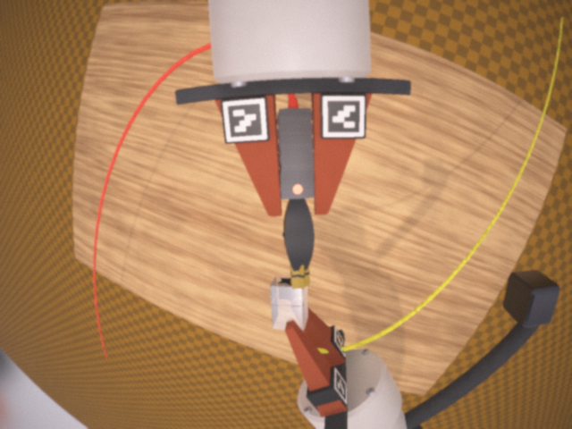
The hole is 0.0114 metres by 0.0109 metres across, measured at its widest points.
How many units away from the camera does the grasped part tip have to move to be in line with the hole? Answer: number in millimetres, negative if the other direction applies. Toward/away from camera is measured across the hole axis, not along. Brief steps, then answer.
Tip at (299, 286), hole at (289, 280)
Gap along the axis ≈ 0.2 mm
Pushed straight in, it lands at (299, 286)
Its miss has a component of 6.4 px closer to the camera
Scale that way ≈ 0.77 px/mm
Offset = 6.4 / 0.77 = 8.3 mm
Answer: 8.3
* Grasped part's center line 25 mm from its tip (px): (298, 234)
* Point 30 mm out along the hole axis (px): (286, 220)
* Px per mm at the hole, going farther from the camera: 0.7
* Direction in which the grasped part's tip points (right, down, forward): [0.04, 0.99, 0.14]
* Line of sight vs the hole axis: 69 degrees
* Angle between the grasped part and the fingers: 19 degrees
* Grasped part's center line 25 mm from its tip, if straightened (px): (298, 234)
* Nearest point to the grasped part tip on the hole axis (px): (289, 280)
